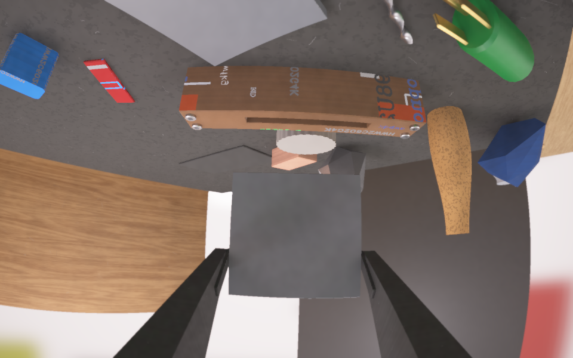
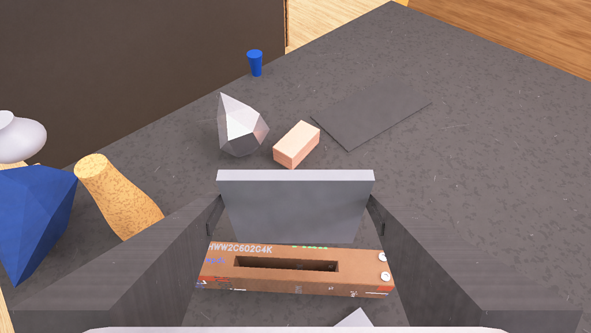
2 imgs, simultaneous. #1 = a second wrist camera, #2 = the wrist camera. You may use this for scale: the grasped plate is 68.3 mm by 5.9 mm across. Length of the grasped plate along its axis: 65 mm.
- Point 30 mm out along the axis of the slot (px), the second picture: (284, 245)
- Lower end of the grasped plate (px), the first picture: (296, 174)
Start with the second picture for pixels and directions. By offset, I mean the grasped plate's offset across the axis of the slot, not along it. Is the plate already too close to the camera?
No
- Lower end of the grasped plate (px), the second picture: (295, 238)
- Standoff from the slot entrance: 28.7 mm
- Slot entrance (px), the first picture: (309, 122)
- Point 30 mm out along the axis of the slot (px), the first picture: (309, 175)
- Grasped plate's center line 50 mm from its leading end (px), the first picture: (295, 268)
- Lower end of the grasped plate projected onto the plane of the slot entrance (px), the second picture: (295, 256)
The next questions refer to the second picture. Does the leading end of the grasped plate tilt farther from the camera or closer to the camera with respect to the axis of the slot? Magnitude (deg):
0 deg
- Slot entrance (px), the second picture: (286, 263)
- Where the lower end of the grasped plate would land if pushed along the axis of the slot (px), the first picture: (297, 125)
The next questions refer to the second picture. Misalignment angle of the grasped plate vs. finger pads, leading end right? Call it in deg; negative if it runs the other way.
0
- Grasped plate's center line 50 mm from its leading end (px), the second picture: (295, 194)
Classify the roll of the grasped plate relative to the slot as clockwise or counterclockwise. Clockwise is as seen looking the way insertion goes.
Counterclockwise
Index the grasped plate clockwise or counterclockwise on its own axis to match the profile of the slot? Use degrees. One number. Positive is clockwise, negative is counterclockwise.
+3
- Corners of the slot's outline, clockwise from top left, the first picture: (245, 117), (371, 123), (367, 128), (246, 122)
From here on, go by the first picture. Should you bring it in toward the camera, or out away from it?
In toward the camera
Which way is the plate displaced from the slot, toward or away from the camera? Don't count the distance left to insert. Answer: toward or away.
away
